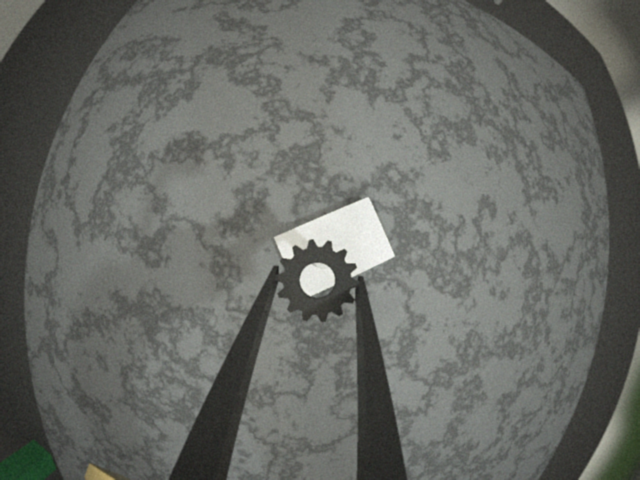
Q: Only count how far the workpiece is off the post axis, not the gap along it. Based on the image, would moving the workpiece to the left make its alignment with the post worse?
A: Yes

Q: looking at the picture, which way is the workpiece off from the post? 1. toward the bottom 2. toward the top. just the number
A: 1

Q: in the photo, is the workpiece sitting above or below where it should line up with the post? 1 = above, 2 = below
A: 2
